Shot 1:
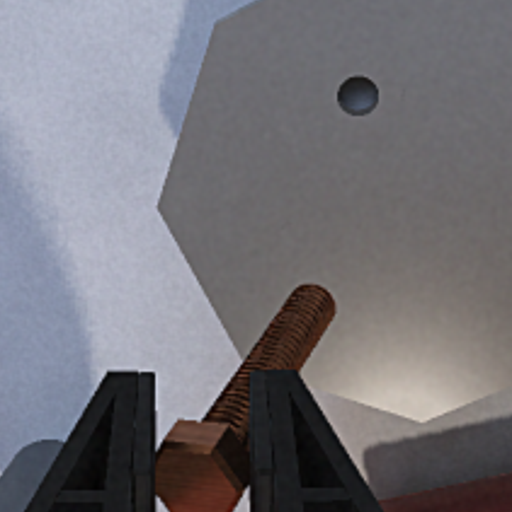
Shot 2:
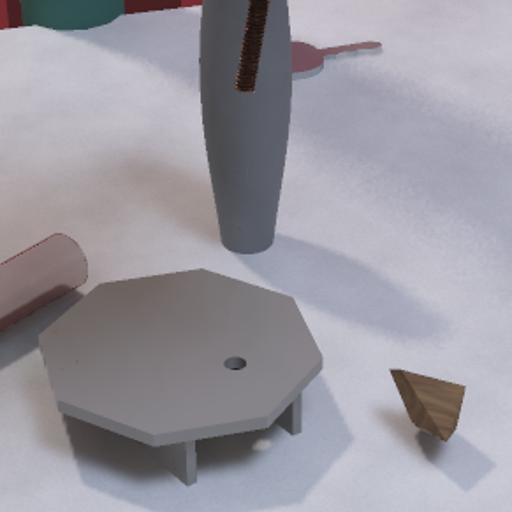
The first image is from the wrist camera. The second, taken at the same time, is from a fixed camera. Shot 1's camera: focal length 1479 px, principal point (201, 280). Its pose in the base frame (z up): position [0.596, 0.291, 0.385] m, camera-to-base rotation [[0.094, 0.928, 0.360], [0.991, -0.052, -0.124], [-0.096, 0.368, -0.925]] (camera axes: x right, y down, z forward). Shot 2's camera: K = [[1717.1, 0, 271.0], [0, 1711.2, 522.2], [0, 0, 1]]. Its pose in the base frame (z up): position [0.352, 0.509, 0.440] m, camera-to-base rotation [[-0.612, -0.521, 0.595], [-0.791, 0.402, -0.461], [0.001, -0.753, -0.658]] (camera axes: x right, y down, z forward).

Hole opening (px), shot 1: (358, 96)
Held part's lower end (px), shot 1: (313, 304)
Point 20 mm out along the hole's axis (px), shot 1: (358, 133)
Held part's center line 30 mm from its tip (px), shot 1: (204, 467)
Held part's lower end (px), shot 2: (244, 90)
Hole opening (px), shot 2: (235, 363)
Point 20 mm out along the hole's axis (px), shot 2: (234, 300)
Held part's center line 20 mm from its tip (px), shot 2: (258, 5)
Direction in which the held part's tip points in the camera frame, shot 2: [-0.18, 0.87, 0.45]
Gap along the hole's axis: 77.4 mm
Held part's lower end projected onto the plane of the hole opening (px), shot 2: (247, 355)
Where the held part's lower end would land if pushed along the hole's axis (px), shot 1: (327, 104)

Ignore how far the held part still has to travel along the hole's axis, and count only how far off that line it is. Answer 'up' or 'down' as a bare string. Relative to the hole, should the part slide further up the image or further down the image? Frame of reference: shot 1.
up

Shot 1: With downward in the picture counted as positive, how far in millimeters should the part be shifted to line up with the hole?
-1.3 mm

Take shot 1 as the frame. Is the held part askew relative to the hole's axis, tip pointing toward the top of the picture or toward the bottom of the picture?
Up

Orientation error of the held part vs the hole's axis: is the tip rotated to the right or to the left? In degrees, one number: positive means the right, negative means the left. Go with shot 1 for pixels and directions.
16

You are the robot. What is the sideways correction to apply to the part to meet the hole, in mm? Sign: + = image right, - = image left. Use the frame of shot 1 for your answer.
+4.5 mm

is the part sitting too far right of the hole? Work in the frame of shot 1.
no

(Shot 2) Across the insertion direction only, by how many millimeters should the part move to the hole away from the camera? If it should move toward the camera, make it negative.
-3.5 mm

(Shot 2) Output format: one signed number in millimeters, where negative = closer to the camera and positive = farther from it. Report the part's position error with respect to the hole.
3.5
